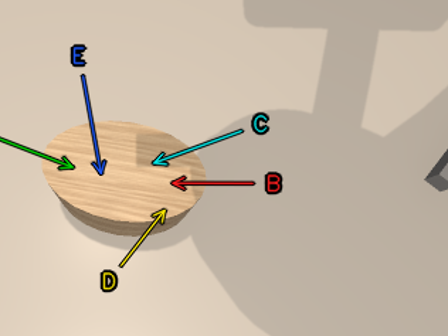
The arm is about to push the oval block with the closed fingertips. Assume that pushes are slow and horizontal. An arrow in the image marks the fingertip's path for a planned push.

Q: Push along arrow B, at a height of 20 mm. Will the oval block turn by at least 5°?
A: No
